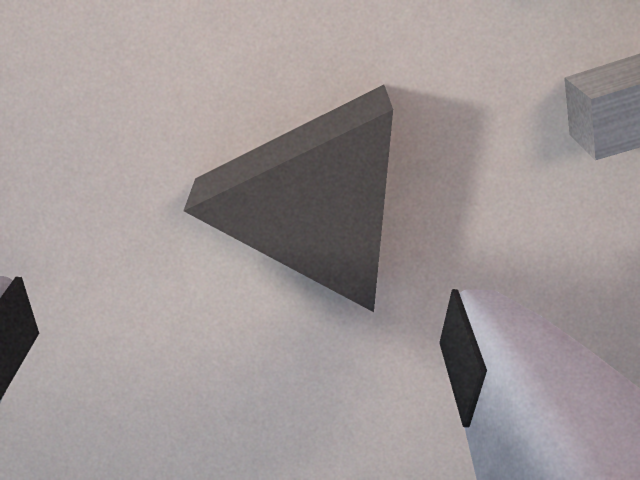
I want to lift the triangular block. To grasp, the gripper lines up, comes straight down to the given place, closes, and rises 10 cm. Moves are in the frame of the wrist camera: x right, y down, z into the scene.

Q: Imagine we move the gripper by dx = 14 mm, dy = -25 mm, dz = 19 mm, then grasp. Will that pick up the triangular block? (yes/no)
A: yes

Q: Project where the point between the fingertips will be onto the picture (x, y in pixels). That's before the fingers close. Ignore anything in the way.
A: (315, 189)

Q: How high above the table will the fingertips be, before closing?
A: 5 mm
